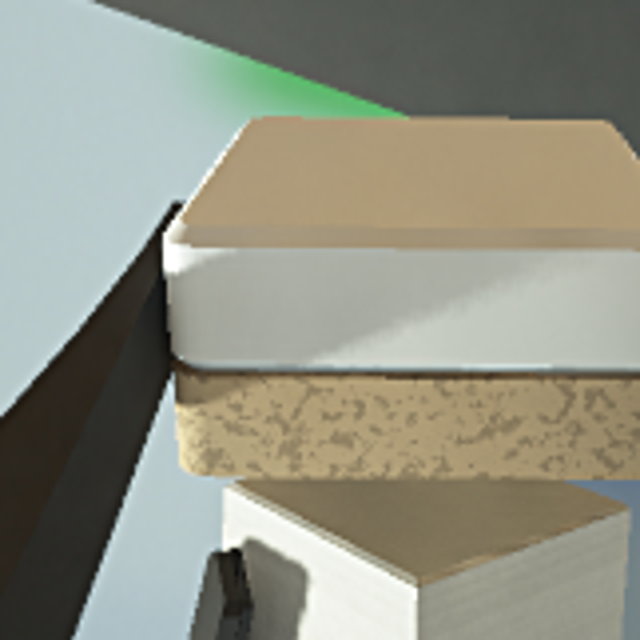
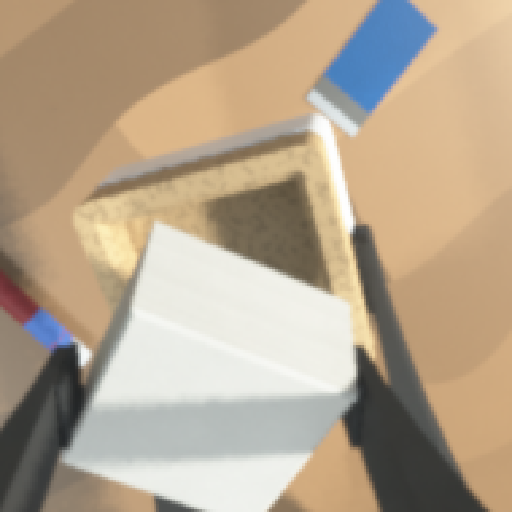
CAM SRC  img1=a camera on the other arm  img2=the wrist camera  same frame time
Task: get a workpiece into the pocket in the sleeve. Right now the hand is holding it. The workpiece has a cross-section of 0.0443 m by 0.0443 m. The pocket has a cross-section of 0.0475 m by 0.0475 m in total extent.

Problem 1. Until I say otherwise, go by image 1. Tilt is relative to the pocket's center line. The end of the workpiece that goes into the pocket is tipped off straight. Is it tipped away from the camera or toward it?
away

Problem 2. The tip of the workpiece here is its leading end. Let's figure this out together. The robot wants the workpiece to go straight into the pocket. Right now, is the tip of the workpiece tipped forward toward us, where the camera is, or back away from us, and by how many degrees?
Back away from us, 10 degrees.

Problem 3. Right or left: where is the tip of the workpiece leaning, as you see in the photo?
right

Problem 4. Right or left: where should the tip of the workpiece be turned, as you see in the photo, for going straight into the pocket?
left
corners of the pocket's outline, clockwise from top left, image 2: x=105, y=229, x=295, y=180, x=343, y=359, x=169, y=390
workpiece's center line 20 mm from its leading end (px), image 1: x=421, y=615
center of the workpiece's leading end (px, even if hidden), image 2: x=212, y=335
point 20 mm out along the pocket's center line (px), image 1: x=427, y=488
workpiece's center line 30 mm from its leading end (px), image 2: x=199, y=431
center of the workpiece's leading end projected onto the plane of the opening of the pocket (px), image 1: x=428, y=369

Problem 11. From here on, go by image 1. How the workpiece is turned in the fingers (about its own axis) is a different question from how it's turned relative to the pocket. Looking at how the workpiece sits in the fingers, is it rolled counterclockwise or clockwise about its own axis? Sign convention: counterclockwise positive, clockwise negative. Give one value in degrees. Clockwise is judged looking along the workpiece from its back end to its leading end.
-24
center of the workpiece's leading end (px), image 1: x=427, y=492
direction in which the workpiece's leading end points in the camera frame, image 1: [0.05, -0.99, -0.16]
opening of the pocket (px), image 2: x=226, y=295

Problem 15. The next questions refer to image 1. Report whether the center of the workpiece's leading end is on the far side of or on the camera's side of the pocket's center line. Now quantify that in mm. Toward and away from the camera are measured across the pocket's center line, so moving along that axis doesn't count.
camera's side, 0.1 mm
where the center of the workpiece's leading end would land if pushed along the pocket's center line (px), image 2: x=227, y=295
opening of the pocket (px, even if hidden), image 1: x=428, y=369
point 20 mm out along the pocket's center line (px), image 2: x=212, y=334

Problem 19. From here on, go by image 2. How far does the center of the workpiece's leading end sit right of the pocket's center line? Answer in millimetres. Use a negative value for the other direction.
0.1
